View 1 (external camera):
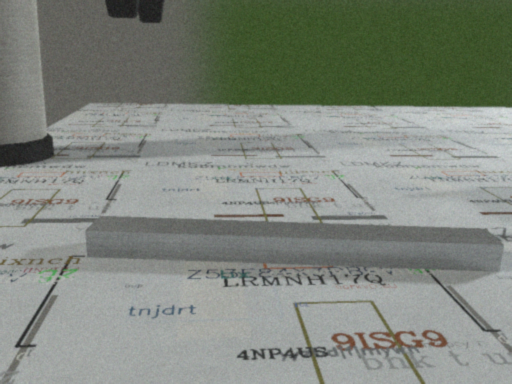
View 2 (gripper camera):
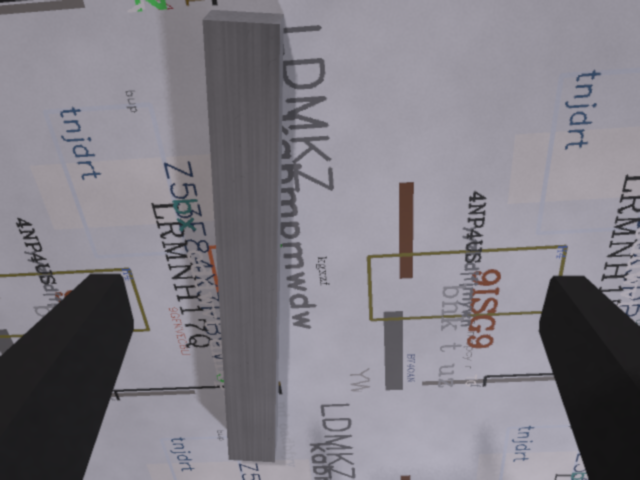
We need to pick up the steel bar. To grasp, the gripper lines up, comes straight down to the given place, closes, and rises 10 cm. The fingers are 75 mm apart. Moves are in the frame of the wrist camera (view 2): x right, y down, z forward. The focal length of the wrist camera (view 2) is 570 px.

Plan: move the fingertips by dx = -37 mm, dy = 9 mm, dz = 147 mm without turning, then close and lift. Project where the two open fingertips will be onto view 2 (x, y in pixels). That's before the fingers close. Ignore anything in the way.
(156, 285) and (326, 286)

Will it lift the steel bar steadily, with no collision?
Yes.

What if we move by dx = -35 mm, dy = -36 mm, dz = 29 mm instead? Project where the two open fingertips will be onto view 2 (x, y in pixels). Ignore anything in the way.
(19, 133) and (340, 133)

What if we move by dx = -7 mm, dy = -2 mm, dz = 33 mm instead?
(145, 278) and (458, 279)

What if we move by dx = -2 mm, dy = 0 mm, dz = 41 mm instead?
(176, 282) and (472, 283)

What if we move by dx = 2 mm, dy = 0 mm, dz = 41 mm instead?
(190, 282) and (487, 283)
